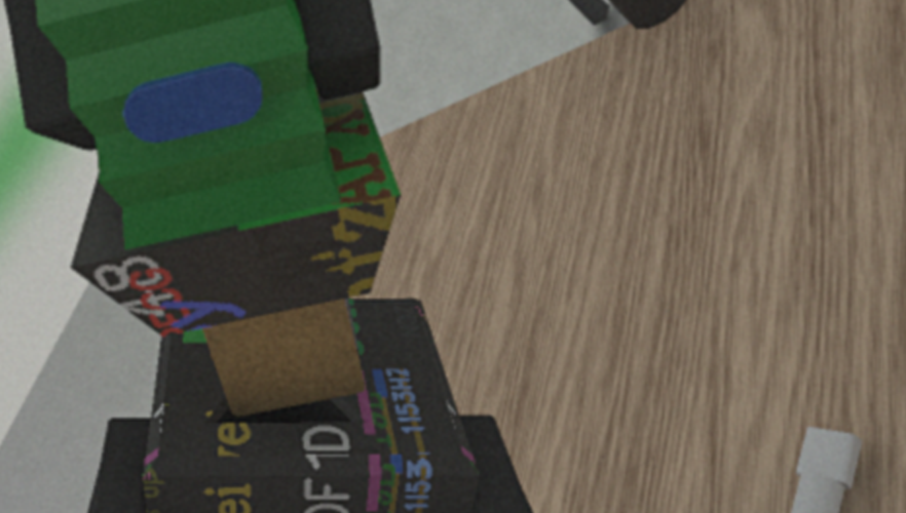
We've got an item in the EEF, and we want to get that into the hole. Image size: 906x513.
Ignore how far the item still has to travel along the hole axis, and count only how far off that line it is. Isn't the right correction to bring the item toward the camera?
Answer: No

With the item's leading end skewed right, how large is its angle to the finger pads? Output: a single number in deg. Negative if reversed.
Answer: 0

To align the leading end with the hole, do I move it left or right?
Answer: left

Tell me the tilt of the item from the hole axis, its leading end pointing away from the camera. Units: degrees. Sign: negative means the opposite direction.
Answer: 2

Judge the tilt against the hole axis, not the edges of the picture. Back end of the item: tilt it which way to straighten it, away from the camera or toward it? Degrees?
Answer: Away from the camera, 2°

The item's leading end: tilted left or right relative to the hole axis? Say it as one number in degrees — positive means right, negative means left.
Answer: 14

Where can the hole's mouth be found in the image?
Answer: [282, 389]

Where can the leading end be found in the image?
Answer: [297, 378]

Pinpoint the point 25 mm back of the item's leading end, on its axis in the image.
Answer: [256, 237]

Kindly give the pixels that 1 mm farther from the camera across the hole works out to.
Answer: 4.7

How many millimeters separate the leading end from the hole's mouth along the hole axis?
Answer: 5.0 mm

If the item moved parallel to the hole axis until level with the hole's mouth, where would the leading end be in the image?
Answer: [296, 404]

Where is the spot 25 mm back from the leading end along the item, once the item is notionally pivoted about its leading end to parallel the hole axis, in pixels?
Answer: [301, 231]
